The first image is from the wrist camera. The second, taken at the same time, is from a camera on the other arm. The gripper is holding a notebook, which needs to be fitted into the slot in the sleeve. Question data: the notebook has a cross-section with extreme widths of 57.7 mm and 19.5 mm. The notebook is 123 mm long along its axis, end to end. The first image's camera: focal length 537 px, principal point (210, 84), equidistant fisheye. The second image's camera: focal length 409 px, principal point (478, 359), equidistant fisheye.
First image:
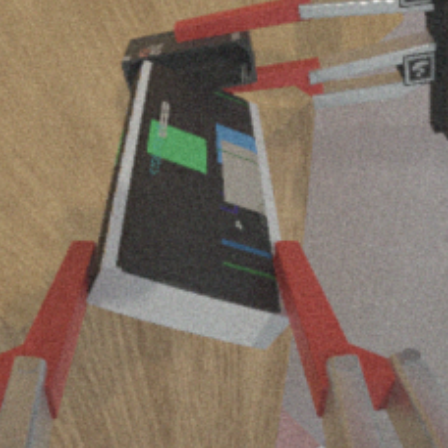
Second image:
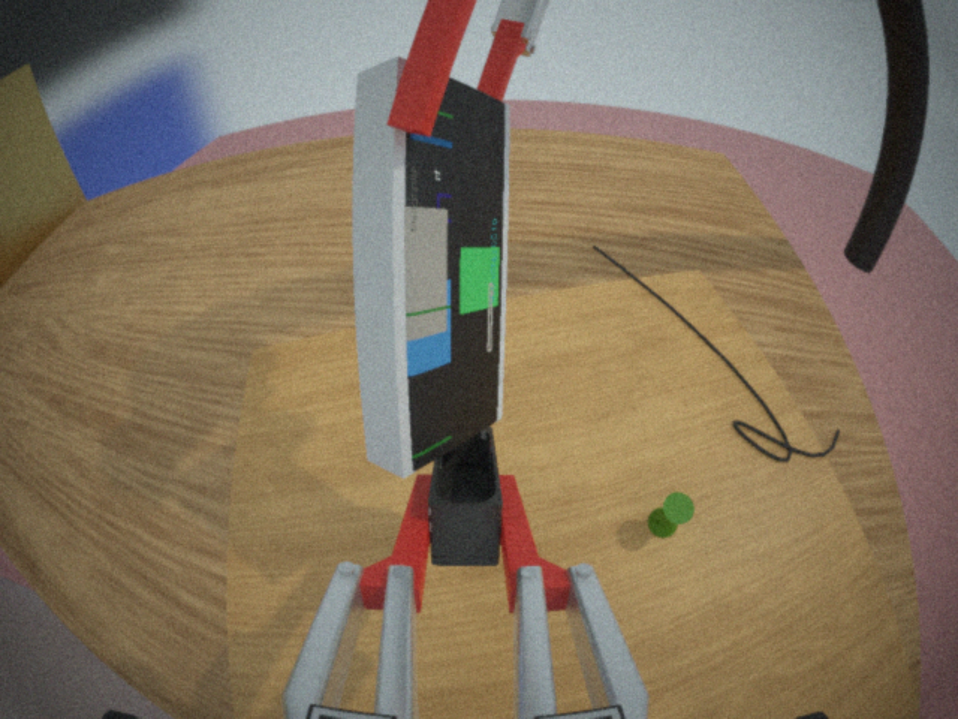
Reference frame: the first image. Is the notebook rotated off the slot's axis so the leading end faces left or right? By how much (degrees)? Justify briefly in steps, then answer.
Leading end at (193, 97)
50 mm back along its center line: (192, 161)
If it were straight, that would be at (186, 161)
The difference has a component of 5.0 px right
At about 2.6 px/mm, that's 5.0 / 2.6 = 1.9 mm
Its rear end leans asin(1.9 / 50) = 2° that way, so its leading end points left
So: 2° left
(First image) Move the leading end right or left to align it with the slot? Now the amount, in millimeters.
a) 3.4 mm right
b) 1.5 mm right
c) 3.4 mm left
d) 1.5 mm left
c
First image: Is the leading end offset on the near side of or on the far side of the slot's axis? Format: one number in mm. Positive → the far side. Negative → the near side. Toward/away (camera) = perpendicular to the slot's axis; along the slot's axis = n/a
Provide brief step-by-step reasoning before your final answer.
The first image: leading end at (193, 97), slot at (189, 72)
The second image: leading end at (441, 437), slot at (465, 459)
Let g be the gap along the axis, d the offset away from the first image's camera, and s the offset to the right in the first image
s ≈ 3.4 mm
In the first image it looks 11.6 mm out along the axis: 0.45 g + 0.89 d - 0.01 s = 11.6
In the second image it looks 8.0 mm out along the axis: 0.88 g + 0.16 d - 0.45 s = 8.0
Solving: g = 9.3 mm, d = 8.4 mm
So: 8.4
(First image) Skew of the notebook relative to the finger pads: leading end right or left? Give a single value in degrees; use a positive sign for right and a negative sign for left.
1
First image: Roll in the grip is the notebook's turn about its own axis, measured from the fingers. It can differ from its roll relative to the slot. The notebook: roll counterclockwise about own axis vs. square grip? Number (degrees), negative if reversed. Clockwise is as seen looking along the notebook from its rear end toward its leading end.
-23
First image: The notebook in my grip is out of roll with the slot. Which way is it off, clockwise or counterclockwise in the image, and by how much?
Clockwise, by 37°.
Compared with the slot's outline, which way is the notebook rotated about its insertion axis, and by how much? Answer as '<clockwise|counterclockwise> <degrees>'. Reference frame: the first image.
clockwise 37
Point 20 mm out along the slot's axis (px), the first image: (186, 92)
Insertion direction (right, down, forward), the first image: [0.02, -0.47, 0.88]
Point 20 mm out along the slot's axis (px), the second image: (466, 411)
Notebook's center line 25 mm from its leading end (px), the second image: (440, 374)
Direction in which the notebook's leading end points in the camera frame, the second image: [-0.02, 0.96, 0.29]
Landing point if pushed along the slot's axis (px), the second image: (442, 459)
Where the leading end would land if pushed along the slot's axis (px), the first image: (194, 88)
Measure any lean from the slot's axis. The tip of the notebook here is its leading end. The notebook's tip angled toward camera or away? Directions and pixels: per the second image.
away
